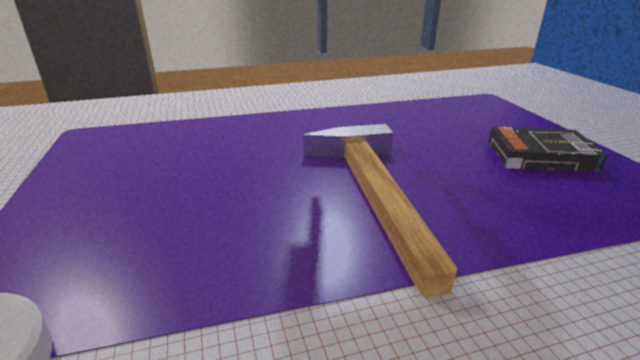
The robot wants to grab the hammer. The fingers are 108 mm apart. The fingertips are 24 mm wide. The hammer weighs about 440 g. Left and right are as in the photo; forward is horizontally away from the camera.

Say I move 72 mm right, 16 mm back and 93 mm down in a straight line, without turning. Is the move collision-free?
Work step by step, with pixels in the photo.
Path of the gripper's tip: (375, 49) to (434, 136)
Height above the table: 109 mm to 16 mm
After 108 mm, a finger hits the hammer at (375, 127).
Answer: No
